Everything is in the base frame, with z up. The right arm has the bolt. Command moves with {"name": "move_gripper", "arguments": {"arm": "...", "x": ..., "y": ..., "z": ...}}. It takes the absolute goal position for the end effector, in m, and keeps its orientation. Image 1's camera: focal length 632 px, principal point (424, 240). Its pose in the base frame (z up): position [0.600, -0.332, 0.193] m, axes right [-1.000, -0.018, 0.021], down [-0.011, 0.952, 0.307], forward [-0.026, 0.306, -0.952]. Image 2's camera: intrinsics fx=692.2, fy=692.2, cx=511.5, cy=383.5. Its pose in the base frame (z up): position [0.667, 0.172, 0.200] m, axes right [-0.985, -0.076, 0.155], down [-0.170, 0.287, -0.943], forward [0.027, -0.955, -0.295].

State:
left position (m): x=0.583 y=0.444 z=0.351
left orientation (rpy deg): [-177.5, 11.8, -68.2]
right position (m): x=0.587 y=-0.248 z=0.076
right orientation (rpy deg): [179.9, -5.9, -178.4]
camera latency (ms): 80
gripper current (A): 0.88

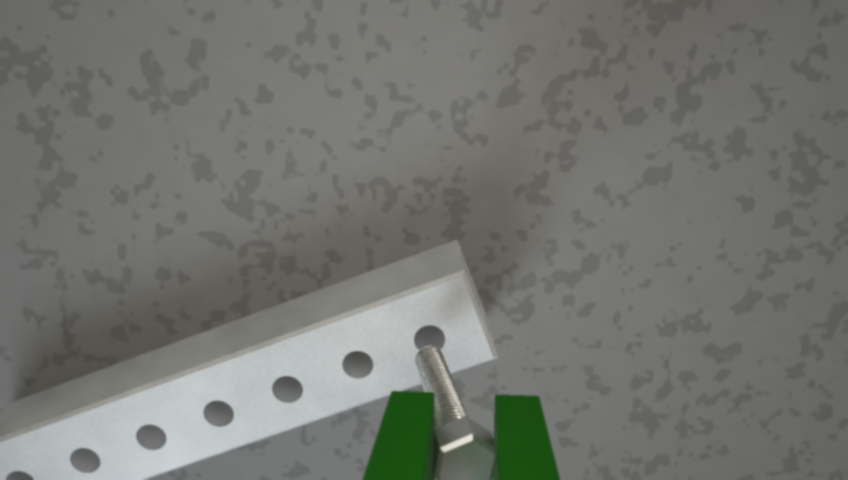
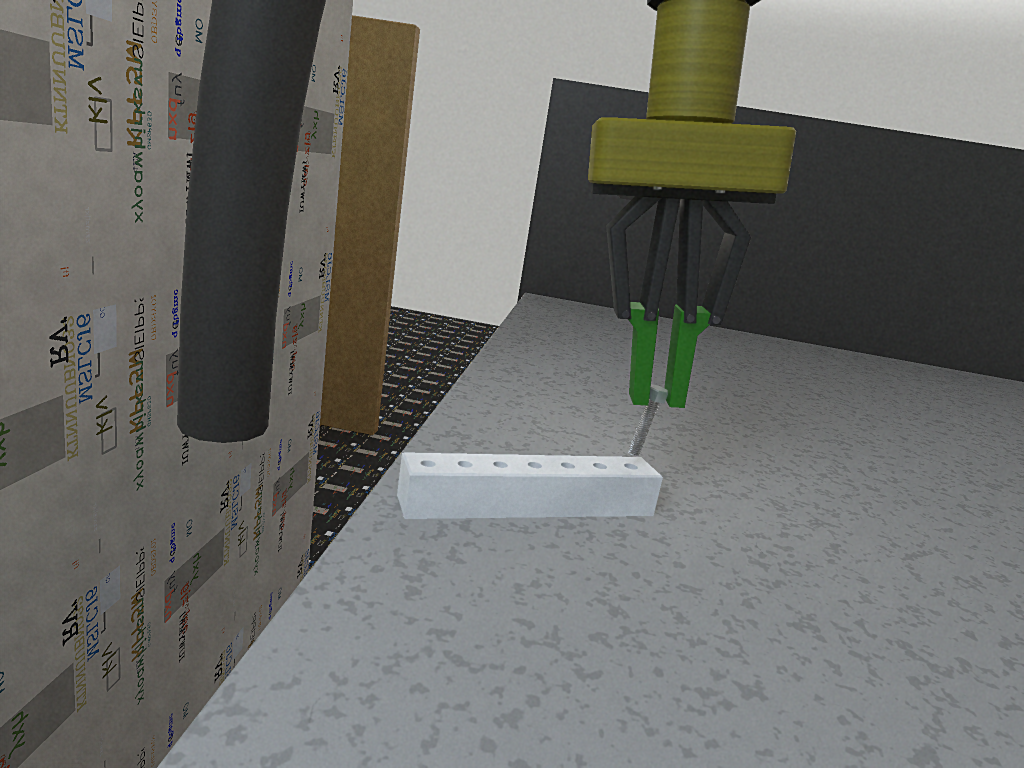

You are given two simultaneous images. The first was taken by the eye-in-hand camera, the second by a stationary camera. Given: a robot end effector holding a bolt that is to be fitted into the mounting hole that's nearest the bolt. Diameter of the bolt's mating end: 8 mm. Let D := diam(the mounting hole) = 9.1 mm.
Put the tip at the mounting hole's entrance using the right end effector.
{"name": "move_gripper", "arguments": {"arm": "right", "x": 0.587, "y": -0.249, "z": 0.067}}
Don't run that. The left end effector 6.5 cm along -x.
{"name": "move_gripper", "arguments": {"arm": "left", "x": 0.518, "y": 0.444, "z": 0.351}}
